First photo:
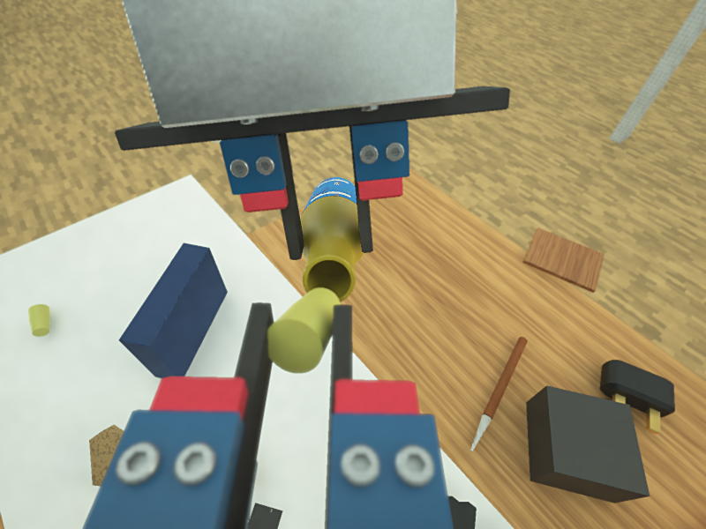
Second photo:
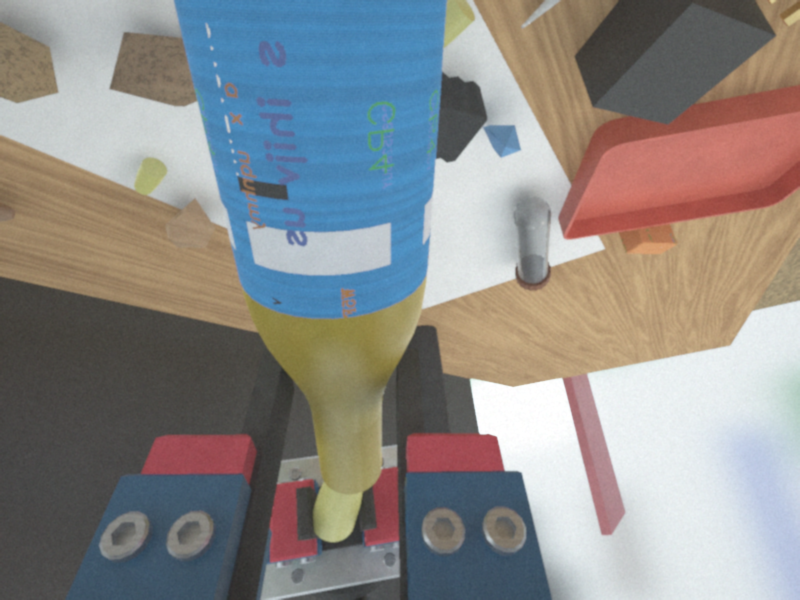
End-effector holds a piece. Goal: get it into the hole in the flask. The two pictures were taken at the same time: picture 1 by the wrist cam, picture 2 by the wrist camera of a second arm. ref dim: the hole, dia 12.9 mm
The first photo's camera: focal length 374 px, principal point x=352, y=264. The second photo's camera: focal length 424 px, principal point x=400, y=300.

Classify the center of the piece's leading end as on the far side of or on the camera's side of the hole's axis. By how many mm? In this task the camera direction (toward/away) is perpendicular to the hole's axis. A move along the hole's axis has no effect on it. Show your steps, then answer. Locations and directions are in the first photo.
The first photo: tip at x=322, y=305, hole at x=329, y=280
The second photo: tip at x=346, y=475, hole at x=351, y=466
Let g be the gap along the axis, d the offset away from the first photo's camera, and s the offset to the right in the first photo
s ≈ -1.2 mm
In the first photo it looks 6.7 mm out along the axis: 0.36 g + 0.93 d + 0.01 s = 6.7
In the second photo it looks 2.2 mm out along the axis: 0.55 g - 0.83 d - 0.08 s = 2.2
Solving: g = 9.3 mm, d = 3.6 mm
=> Far side, 3.6 mm
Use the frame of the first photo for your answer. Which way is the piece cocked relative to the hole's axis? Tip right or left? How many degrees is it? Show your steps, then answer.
Tip at x=322, y=305
20 mm back along its center line: x=297, y=341
If it were straight, that would be at x=317, y=343
The difference has a component of 21.0 px left
At about 4.52 px/mm, that's 21.0 / 4.52 = 4.6 mm
Its rear end leans asin(4.6 / 20) = 13° that way, so its tip points right
=> Right, 13 degrees
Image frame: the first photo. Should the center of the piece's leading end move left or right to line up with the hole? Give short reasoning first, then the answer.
Tip at x=322, y=305, hole at x=329, y=280
Gap along the axis ≈ 9.4 mm
Pushed straight in, it lands at x=324, y=291
Its miss has a component of 4.0 px left
Scale that way ≈ 3.4 px/mm
Offset = 4.0 / 3.4 = 1.2 mm
=> Right
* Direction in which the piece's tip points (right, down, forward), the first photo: [0.21, -0.30, 0.93]
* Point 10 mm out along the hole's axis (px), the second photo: x=353, y=488
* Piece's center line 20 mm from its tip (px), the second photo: x=334, y=514
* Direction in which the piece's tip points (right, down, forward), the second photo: [0.25, -0.81, -0.53]
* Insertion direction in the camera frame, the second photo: [0.02, -0.81, -0.58]
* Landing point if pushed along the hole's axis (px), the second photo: x=344, y=455
